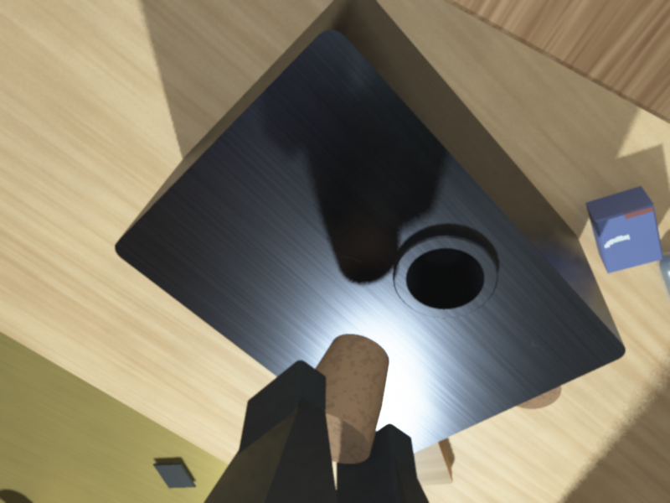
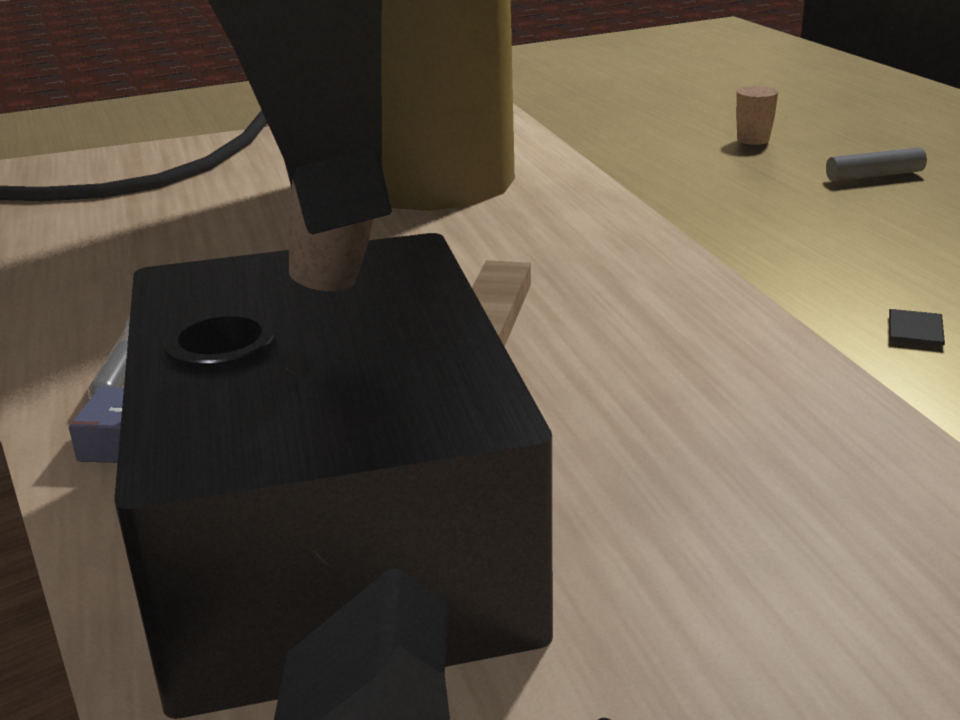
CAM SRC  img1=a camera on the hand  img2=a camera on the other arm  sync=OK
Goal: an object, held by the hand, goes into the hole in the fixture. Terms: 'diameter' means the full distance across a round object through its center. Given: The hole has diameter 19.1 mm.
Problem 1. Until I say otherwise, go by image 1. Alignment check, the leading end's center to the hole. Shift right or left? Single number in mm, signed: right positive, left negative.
+20.1
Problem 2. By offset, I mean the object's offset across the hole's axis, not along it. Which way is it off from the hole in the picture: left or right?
Left
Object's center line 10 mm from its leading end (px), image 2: (328, 235)
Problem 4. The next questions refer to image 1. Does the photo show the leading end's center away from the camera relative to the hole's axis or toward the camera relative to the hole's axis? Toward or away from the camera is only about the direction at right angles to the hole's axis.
Away
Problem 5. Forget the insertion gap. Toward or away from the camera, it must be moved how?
Toward the camera
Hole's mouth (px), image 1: (444, 279)
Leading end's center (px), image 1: (360, 354)
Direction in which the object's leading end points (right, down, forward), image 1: [0.33, -0.63, 0.70]
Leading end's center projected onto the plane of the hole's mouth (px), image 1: (364, 320)
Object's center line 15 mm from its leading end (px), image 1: (340, 404)
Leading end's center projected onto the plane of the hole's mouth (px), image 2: (327, 325)
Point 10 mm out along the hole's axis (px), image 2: (213, 295)
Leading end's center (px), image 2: (322, 275)
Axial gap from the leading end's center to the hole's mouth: 12.8 mm
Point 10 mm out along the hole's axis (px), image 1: (446, 306)
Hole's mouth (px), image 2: (220, 334)
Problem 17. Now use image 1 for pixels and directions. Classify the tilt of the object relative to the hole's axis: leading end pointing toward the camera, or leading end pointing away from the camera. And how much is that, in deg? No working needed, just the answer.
6 deg toward
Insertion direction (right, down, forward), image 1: [0.12, -0.57, 0.81]
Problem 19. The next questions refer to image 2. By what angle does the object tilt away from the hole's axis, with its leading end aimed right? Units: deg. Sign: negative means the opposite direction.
-13
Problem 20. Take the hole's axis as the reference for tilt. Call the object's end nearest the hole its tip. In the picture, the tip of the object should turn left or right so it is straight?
right
